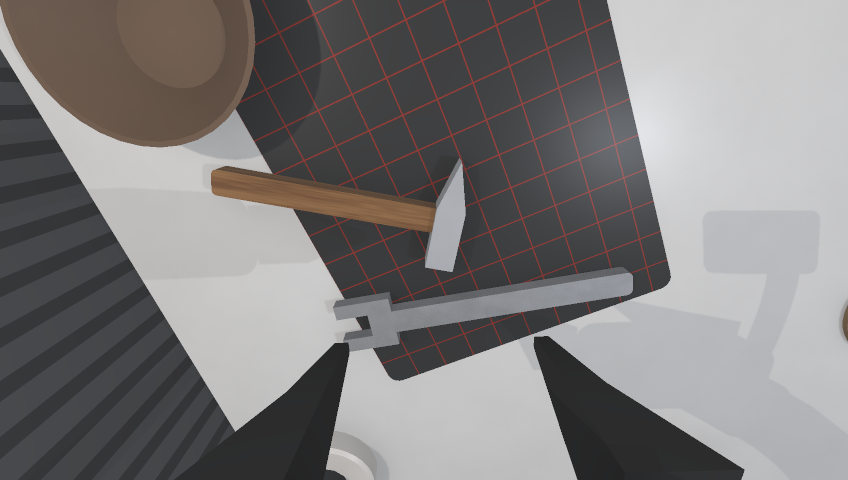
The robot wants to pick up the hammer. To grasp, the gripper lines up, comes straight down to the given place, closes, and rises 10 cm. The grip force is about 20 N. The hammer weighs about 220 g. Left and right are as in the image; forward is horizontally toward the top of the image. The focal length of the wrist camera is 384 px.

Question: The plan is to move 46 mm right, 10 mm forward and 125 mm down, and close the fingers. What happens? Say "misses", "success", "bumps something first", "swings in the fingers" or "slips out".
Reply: bumps something first

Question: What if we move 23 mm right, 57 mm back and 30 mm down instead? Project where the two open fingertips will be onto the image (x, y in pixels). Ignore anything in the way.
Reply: (406, 398) and (549, 394)

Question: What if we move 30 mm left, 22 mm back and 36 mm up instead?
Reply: (254, 456) and (472, 450)
